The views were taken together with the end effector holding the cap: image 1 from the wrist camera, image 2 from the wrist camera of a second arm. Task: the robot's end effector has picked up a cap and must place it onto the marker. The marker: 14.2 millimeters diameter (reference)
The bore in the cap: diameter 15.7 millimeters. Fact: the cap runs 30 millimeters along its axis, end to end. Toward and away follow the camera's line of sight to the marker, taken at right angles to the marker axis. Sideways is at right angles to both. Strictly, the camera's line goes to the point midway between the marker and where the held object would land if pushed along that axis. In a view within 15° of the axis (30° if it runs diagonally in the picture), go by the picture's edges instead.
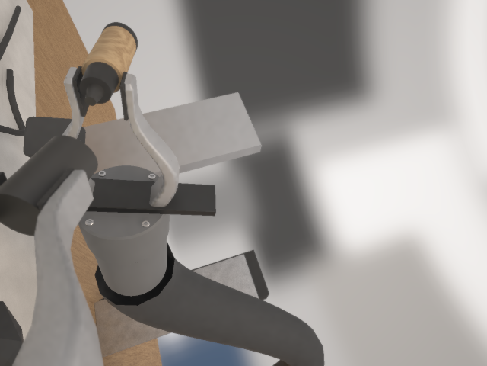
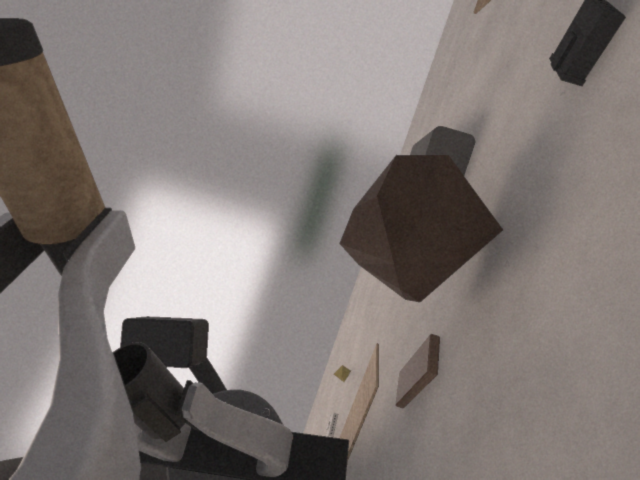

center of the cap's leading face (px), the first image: (73, 155)
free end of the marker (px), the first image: (90, 101)
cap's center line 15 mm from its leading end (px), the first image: (48, 183)
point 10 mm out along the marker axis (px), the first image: (83, 115)
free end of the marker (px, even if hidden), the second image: (97, 286)
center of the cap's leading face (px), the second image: (122, 366)
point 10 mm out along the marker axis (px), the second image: (110, 312)
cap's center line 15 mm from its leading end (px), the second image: (147, 391)
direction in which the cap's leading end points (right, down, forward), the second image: [-0.24, -0.74, -0.62]
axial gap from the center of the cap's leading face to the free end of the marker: 28.7 mm
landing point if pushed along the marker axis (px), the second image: (87, 299)
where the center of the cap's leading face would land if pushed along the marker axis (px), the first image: (94, 111)
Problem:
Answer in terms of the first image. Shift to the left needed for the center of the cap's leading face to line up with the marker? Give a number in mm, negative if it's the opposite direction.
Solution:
2.7
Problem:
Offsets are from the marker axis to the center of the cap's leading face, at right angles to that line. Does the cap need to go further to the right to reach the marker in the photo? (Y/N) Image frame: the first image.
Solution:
N
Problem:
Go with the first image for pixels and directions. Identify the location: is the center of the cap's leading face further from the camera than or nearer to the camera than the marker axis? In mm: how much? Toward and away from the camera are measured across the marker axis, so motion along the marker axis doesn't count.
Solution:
3.8 mm further
